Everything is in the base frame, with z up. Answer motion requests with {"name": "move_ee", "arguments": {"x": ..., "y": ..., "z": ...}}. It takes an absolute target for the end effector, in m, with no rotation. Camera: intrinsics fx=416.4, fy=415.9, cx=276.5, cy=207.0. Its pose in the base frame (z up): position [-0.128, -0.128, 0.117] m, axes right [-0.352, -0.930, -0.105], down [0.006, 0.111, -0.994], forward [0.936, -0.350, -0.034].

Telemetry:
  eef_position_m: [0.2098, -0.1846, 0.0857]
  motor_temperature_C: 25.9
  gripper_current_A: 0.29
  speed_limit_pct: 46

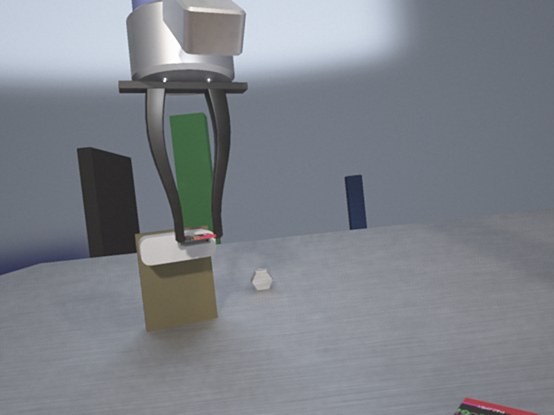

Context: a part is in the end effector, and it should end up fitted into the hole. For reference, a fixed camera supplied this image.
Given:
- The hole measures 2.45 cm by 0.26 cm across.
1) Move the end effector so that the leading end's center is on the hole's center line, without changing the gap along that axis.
{"name": "move_ee", "arguments": {"x": 0.2098, "y": -0.1847, "z": 0.0800}}

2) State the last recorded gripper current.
0.29 A
